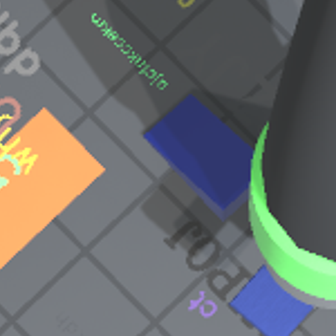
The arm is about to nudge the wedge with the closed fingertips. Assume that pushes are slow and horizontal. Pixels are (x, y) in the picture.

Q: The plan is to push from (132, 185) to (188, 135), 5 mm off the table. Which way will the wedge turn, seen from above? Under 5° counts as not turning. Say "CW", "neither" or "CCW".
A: CW
